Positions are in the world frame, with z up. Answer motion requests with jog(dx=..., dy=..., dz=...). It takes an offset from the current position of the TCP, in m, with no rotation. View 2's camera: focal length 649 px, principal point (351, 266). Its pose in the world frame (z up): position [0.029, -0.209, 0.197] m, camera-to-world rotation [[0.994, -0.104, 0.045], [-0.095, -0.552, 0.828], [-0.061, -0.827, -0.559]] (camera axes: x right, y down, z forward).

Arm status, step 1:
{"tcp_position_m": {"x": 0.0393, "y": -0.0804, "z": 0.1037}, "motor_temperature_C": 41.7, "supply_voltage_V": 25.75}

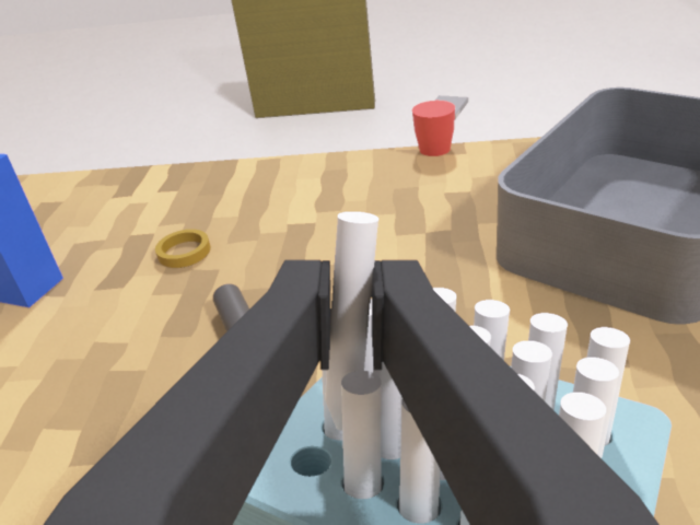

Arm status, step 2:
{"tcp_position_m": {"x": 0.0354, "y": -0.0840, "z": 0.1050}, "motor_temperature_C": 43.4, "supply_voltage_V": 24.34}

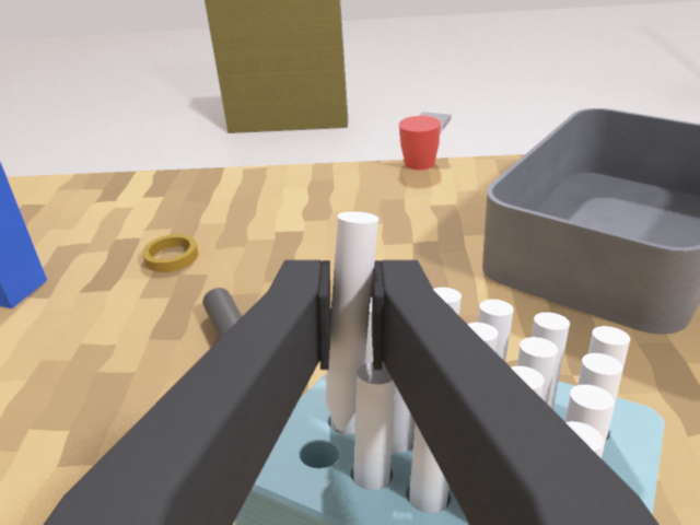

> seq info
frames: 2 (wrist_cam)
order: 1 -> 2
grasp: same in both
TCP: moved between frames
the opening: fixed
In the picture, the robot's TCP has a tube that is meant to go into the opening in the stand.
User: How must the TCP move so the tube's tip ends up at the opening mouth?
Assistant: jog(dx=-0.0062, dy=0.0011, dz=-0.0099)

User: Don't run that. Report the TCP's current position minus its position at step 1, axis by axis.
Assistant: {"x": -0.0039, "y": -0.0036, "z": 0.0013}

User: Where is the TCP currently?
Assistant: {"x": 0.0354, "y": -0.0840, "z": 0.1050}

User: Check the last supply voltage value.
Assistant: 24.34 V
